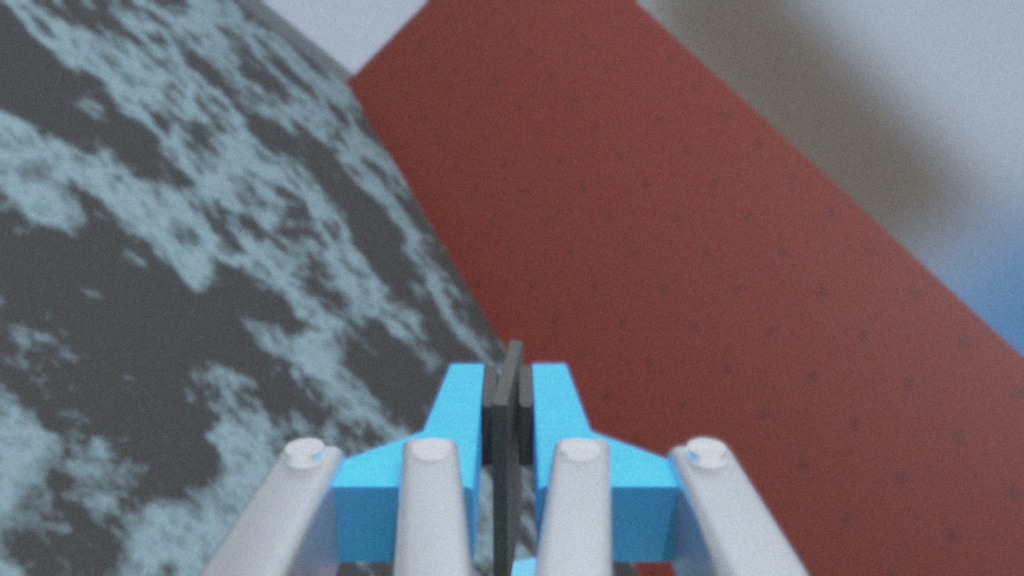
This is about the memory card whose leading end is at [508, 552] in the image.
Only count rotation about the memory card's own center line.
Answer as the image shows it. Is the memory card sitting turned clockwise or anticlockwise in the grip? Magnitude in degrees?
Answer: clockwise, 5°
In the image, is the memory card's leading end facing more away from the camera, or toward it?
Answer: away
